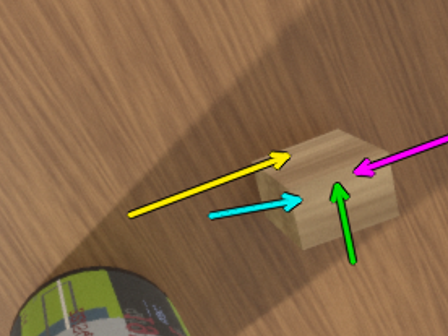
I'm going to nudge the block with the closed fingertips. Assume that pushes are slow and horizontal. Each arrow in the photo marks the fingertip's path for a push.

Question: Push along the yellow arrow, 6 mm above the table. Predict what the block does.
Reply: It slides, and turns clockwise by about 20° (seen from above).
